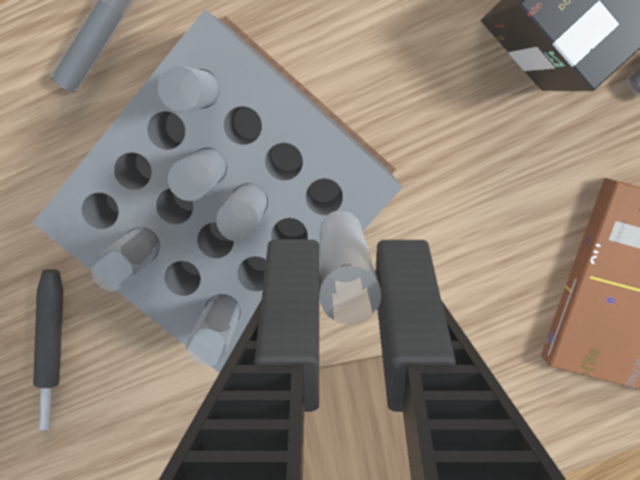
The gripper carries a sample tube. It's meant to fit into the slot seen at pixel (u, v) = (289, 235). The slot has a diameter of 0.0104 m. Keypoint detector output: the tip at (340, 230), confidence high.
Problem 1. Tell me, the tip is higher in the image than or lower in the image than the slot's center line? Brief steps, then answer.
Tip at (340, 230), slot at (289, 235)
Gap along the axis ≈ 30.8 mm
Pushed straight in, it lands at (337, 208)
Its miss has a component of 27.4 px toward the top of the picture
Scale that way ≈ 3.52 px/mm
Offset = 27.4 / 3.52 = 7.8 mm
Answer: Higher
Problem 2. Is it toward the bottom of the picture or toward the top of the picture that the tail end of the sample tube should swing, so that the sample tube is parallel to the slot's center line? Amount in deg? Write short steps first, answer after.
Tip at (340, 230)
50 mm back along its center line: (349, 292)
If it were straight, that would be at (349, 292)
The difference has a component of 0.2 px toward the bottom of the picture
At about 5.89 px/mm, that's 0.2 / 5.89 = 0.0 mm
Its tail end leans asin(0.0 / 50) = 0° that way
Answer: 0°
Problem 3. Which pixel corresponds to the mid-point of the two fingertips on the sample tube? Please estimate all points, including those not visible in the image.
(347, 263)
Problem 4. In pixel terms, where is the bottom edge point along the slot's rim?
(289, 253)
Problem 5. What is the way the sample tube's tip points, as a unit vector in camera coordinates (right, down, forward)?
[0.00, -0.21, 0.98]
